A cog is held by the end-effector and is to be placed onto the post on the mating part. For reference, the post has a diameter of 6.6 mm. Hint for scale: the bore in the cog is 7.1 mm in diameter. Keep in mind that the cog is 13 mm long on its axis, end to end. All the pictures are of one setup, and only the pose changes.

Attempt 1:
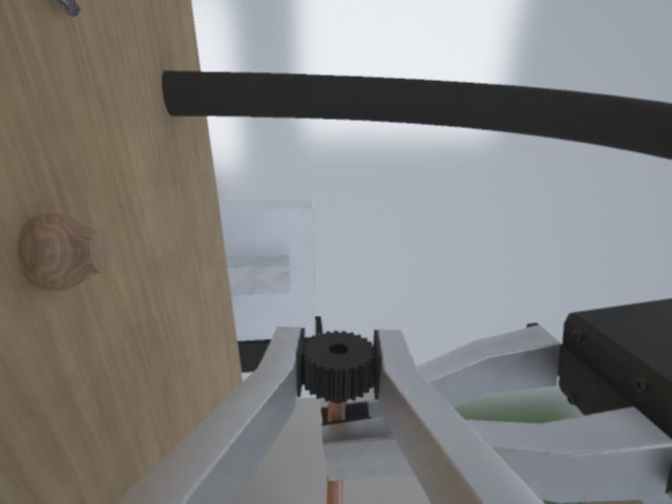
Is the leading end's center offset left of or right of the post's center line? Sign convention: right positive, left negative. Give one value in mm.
0.0
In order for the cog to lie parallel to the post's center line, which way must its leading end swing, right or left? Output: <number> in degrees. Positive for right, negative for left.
0
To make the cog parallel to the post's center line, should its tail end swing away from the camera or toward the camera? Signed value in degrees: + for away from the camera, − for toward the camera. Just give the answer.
0
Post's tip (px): (337, 397)

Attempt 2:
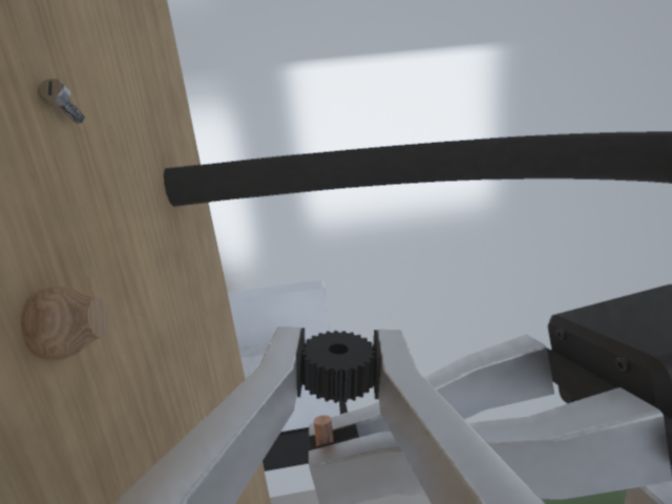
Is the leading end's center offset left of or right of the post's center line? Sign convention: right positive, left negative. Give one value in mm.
7.3
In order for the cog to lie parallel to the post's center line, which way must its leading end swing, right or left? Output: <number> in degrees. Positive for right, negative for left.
6
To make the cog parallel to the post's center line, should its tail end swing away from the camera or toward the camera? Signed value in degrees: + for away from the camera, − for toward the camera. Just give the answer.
12
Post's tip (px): (322, 419)

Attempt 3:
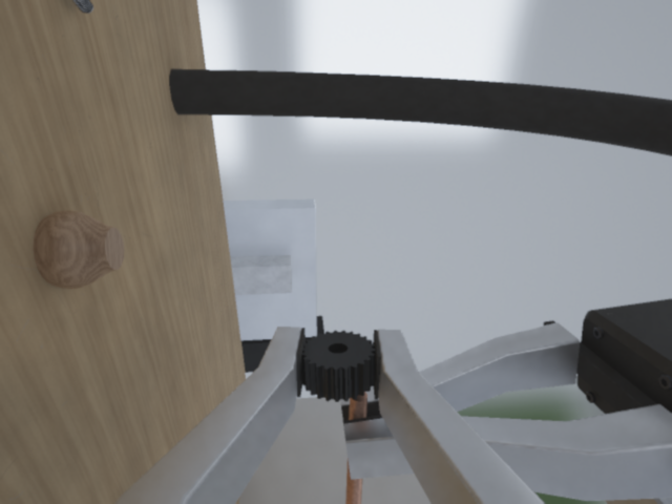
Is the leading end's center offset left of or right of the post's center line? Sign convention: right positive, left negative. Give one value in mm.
-7.6
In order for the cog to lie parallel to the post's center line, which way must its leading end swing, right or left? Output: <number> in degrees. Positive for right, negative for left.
-3
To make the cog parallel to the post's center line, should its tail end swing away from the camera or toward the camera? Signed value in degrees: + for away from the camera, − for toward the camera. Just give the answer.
-1
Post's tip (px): (358, 395)
